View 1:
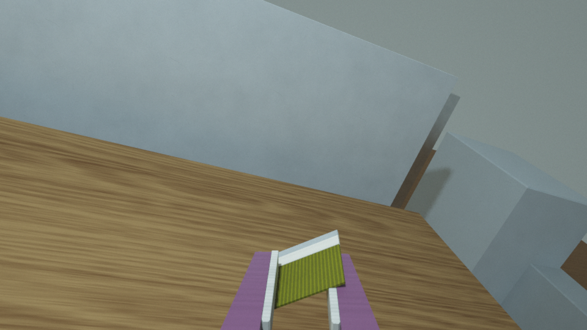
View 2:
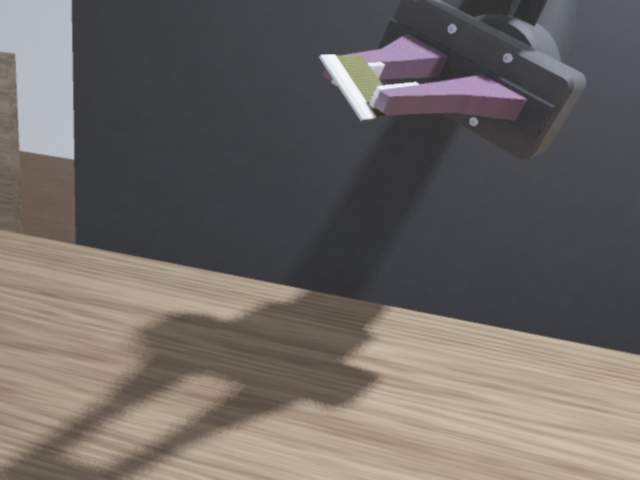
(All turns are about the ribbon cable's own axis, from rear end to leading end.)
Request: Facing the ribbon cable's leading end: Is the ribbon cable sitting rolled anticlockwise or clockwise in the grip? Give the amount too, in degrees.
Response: clockwise, 25 deg

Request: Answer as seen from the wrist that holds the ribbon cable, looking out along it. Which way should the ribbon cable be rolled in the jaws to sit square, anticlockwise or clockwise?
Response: clockwise

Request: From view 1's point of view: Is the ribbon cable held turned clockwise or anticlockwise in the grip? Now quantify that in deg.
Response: anticlockwise, 25 deg
